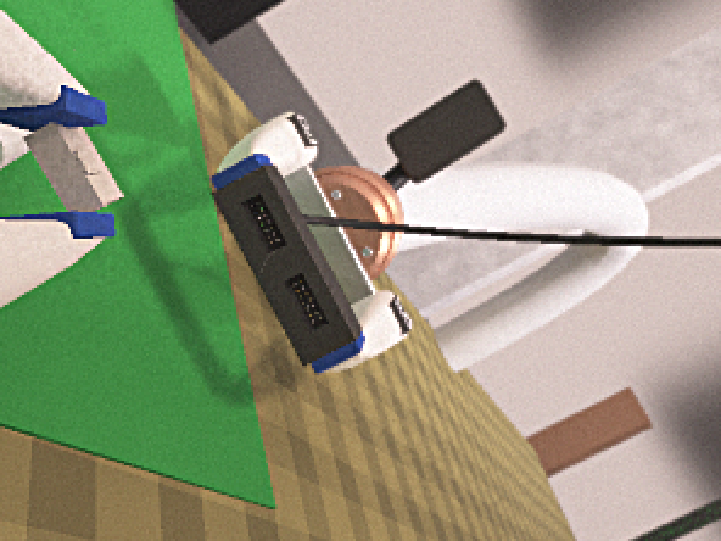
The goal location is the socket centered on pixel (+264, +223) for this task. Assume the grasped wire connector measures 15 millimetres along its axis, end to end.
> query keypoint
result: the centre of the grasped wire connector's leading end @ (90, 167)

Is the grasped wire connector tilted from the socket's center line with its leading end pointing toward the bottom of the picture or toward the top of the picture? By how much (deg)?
5.2° up

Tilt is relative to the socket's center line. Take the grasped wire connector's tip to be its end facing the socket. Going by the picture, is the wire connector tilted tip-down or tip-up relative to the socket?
tip-up

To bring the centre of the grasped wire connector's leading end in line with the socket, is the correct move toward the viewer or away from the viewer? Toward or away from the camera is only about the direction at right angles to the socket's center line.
Toward

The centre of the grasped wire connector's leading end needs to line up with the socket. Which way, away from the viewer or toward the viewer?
Toward

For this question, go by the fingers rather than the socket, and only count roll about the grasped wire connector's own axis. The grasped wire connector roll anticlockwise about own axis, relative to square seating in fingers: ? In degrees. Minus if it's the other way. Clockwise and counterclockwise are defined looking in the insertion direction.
+23.1

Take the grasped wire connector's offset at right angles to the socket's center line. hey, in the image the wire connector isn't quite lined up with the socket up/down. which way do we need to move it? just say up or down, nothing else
down

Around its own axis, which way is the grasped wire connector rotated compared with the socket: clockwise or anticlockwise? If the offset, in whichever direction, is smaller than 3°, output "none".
none

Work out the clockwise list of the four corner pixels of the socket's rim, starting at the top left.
(240, 202), (259, 192), (287, 244), (268, 254)

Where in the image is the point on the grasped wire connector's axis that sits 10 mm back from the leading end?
(73, 170)

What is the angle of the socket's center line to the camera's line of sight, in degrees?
15.9

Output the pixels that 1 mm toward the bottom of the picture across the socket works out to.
2.8

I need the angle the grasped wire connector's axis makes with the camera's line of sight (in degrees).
21.8

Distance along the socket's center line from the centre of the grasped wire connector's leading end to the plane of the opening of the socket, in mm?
Hard to tell from this far: about 58 to 83 mm. A closer look would settle it.

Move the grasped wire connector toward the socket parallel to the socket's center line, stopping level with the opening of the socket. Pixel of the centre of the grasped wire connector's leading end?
(191, 169)
